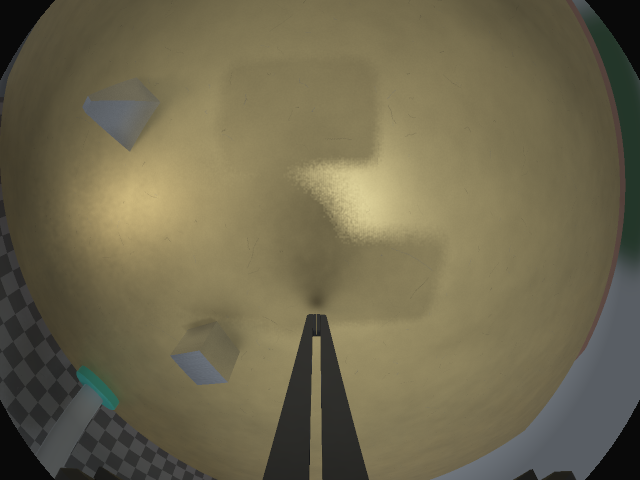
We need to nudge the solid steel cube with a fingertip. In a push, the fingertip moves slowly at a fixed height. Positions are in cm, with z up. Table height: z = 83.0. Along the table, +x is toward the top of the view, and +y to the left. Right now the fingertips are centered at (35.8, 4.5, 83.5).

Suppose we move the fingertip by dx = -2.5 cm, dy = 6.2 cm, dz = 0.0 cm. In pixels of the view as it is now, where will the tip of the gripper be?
(220, 342)

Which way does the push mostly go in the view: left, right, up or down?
left

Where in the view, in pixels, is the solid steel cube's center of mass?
(206, 354)

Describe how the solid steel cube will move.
It slides along with almost no turn.
